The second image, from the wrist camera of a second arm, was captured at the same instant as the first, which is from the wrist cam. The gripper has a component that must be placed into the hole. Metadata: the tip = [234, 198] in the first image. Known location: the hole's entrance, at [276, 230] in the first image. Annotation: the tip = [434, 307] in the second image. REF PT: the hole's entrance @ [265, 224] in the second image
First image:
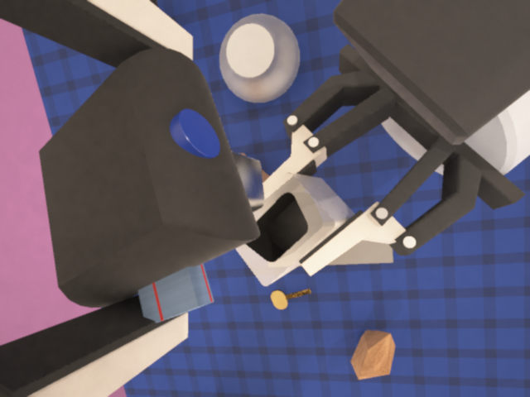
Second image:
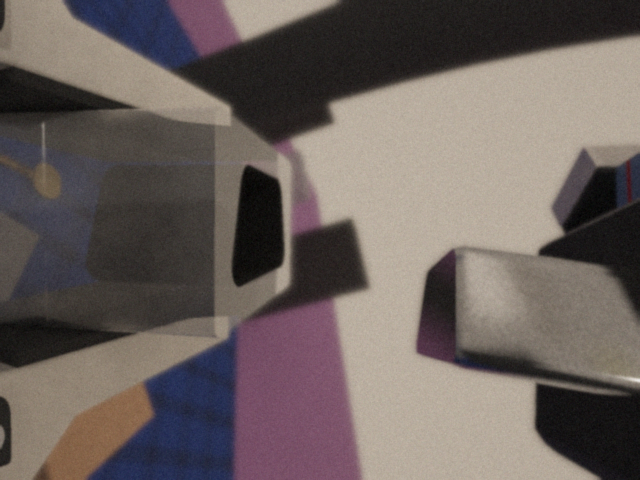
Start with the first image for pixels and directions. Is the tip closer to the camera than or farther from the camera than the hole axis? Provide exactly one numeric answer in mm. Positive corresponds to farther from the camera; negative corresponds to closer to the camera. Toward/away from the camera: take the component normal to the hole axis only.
+0.4
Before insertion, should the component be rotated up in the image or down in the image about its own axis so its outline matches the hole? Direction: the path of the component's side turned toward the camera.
up
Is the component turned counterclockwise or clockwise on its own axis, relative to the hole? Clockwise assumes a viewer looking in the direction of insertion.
clockwise
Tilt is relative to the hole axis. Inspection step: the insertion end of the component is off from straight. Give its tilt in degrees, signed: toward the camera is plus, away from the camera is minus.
4°
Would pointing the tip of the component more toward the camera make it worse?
Yes
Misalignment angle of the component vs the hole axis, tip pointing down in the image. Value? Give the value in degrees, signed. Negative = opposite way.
+6
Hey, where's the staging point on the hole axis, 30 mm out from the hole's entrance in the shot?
[238, 241]
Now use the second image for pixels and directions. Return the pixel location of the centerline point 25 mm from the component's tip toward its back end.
[619, 337]
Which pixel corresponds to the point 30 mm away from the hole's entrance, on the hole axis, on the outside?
[440, 227]
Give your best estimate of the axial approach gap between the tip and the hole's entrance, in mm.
28.1 mm
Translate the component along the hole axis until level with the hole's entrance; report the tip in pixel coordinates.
[250, 298]
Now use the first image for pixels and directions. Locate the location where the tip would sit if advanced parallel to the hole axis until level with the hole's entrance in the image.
[270, 197]
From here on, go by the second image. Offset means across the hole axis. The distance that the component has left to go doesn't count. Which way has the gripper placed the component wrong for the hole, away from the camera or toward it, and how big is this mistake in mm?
Toward the camera, 6.1 mm.
